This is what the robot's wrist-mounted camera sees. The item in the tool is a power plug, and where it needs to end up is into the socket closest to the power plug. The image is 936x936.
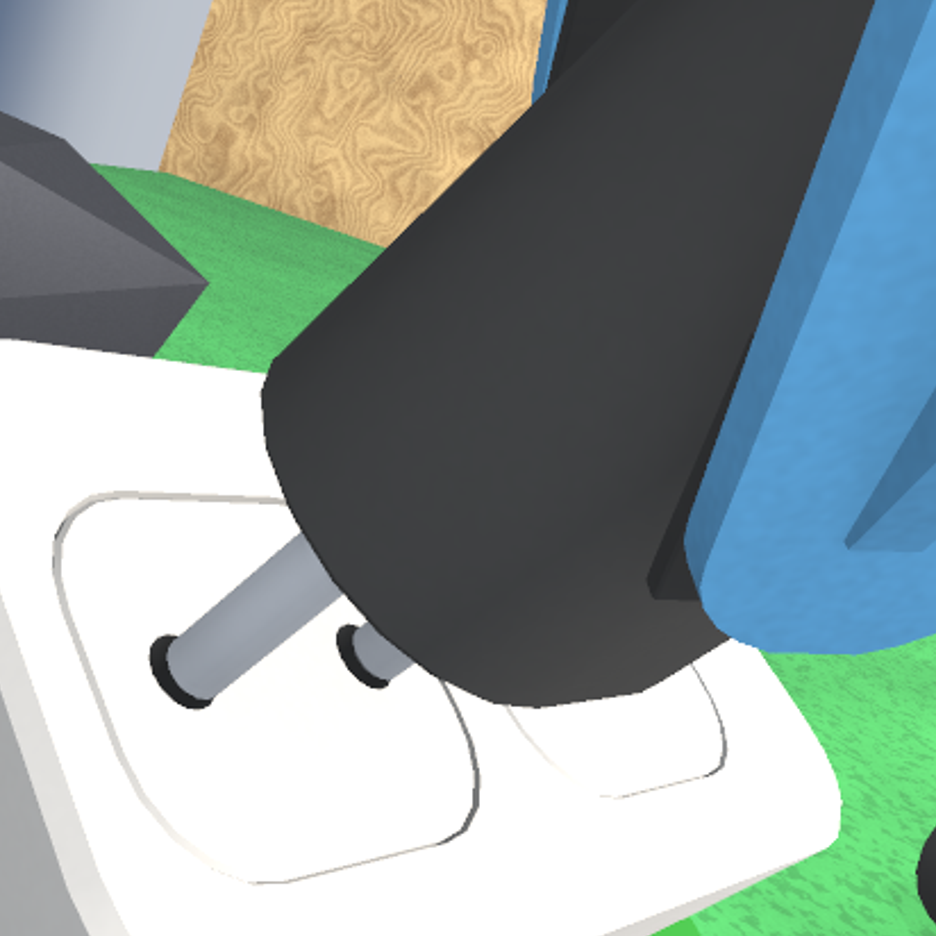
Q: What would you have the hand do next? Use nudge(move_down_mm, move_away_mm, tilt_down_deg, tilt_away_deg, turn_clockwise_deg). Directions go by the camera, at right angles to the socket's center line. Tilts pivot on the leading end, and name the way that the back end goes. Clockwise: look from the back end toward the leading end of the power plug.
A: nudge(-0.3, 0.3, 0, 0, 0)

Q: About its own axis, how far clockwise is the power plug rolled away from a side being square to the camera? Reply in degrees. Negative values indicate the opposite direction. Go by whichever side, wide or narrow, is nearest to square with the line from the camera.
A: +20

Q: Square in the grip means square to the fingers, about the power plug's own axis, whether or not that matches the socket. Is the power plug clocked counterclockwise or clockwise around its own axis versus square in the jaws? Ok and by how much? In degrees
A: 26 degrees counterclockwise

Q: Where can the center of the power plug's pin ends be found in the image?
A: [286, 664]

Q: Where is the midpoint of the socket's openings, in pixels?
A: [279, 663]

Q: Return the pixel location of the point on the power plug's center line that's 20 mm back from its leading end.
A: [493, 502]

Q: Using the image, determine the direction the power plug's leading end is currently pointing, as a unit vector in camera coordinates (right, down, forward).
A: [-0.57, 0.62, 0.53]

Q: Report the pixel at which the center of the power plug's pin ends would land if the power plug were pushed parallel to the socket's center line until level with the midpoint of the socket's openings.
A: [280, 669]

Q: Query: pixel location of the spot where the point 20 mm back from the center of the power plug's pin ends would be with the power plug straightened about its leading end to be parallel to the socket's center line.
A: [493, 502]
